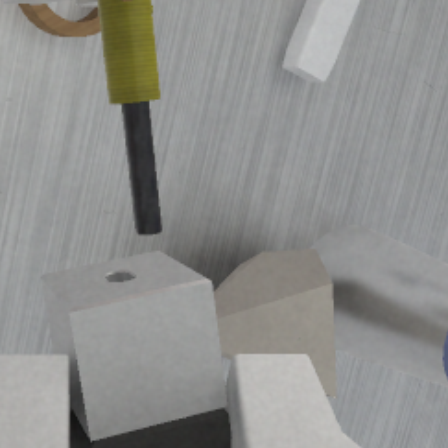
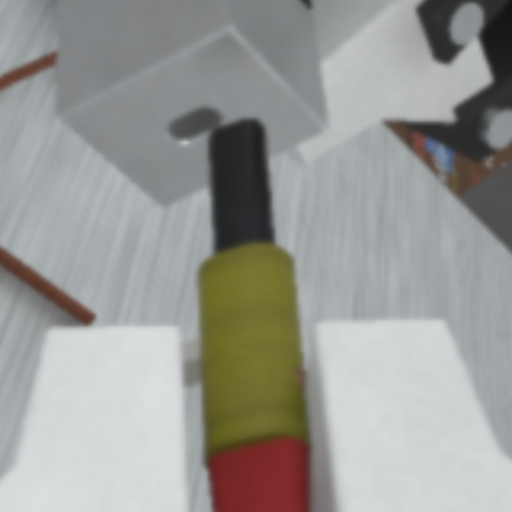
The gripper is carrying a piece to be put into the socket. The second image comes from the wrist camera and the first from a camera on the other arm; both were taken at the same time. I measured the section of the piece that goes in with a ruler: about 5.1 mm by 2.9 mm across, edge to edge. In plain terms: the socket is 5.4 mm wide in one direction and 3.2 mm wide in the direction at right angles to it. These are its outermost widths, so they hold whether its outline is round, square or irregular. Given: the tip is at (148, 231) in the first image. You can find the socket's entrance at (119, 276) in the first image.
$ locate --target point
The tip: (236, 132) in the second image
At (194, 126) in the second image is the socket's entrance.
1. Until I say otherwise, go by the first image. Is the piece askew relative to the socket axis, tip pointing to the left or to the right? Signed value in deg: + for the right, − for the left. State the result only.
-1.9
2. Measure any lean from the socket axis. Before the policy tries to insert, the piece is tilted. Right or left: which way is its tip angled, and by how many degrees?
Left, 1.9 degrees
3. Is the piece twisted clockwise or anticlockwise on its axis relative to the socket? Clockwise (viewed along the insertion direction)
Clockwise
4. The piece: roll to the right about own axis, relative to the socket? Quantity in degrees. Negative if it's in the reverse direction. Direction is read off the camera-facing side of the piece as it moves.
-10.2
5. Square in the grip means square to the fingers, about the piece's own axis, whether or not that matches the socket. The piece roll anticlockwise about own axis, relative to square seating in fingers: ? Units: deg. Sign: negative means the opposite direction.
25.8
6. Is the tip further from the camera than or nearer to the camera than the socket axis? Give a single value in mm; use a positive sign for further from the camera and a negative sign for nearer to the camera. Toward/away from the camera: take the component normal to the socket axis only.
-5
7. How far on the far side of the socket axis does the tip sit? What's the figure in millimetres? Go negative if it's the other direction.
-5
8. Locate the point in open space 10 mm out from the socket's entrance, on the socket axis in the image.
(107, 197)
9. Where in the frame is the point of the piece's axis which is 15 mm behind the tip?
(134, 100)
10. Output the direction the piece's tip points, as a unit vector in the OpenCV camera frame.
[0.11, 0.97, 0.20]
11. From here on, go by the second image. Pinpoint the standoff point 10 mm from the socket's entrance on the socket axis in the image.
(200, 210)
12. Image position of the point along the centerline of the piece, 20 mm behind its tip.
(249, 321)
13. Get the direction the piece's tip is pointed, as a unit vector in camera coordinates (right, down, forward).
[-0.03, -0.74, 0.67]
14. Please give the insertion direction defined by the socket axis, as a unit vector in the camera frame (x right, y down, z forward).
[-0.05, -0.76, 0.65]
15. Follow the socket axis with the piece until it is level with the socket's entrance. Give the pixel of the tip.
(232, 81)
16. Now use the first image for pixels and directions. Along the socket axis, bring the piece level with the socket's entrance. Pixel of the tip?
(155, 281)
